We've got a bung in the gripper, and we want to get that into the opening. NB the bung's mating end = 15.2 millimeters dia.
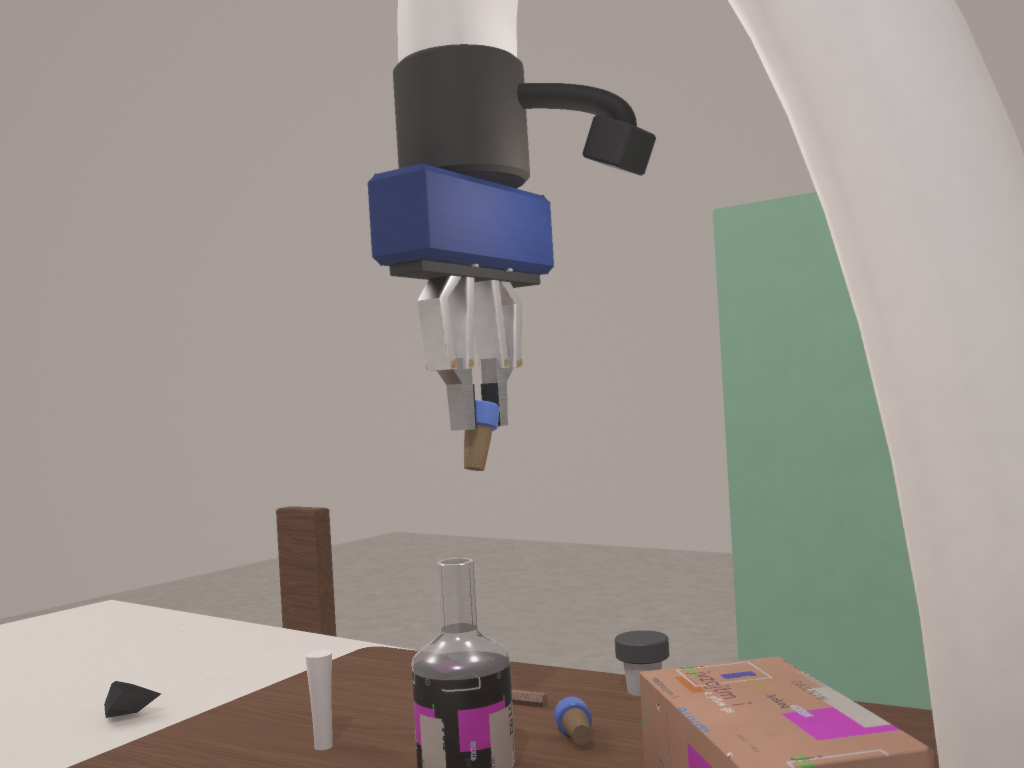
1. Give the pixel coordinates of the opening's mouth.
(455, 561)
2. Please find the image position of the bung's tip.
(474, 469)
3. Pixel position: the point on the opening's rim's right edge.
(469, 560)
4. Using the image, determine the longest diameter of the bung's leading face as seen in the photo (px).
20 px
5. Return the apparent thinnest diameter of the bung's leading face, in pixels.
3 px
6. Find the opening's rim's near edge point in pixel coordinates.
(455, 563)
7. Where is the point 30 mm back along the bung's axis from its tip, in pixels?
(479, 416)
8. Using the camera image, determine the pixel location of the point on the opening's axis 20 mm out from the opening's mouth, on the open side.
(453, 525)
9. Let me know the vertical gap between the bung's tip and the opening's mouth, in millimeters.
50.4 mm
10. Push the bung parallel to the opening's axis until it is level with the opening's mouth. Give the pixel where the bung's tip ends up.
(479, 558)
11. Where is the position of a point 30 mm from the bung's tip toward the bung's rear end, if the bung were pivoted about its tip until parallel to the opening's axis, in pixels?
(471, 415)
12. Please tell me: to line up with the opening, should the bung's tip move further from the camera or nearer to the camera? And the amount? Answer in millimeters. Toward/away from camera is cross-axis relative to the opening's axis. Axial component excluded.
Hard to tell from this view: probably between 10.0 mm nearer and 4.0 mm further. I'd look again from closer, or from another side.
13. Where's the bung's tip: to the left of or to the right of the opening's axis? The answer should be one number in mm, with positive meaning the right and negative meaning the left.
13.5
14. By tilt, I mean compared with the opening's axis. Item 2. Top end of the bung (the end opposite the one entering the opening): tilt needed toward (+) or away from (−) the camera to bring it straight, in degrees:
14.1°
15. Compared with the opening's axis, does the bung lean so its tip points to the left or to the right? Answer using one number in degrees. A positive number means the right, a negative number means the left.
-9.6
